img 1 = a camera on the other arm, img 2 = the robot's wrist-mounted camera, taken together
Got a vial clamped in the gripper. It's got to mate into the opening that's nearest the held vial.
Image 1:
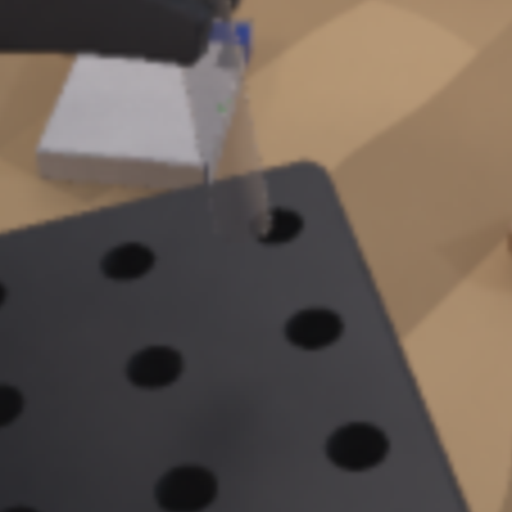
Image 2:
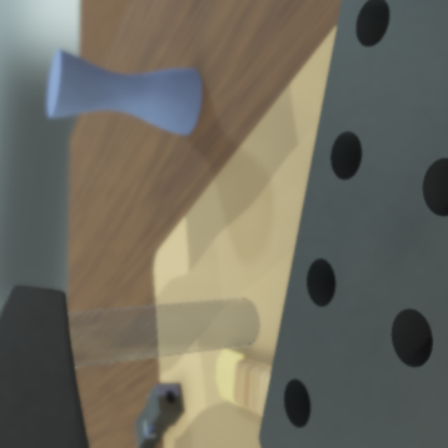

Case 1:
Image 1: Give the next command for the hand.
Tilt the vial's back end 4° toward the viewer, pivoting on its tip. Move the vial 0.86 cm to the right and 0.36 cm toward the viewer. Then slide it straight in.
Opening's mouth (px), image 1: x=313, y=328
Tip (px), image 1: x=244, y=227
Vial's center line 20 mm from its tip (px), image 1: x=222, y=122
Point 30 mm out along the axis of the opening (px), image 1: x=295, y=189
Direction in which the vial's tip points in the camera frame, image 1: [0.15, 0.73, 0.67]
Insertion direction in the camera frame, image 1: [0.11, 0.68, 0.73]
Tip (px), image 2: x=248, y=321
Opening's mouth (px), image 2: x=320, y=282
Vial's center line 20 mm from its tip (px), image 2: x=148, y=331
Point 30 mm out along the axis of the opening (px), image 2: x=189, y=280
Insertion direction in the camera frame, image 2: [0.91, 0.09, 0.41]
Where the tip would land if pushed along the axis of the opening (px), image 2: x=340, y=320
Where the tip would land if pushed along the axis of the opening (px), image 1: x=259, y=320

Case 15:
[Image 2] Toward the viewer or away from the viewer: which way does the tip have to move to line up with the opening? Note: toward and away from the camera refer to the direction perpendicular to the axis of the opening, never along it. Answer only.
Away

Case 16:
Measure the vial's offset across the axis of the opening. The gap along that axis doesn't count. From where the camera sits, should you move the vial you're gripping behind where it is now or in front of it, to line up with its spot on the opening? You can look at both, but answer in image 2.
Behind
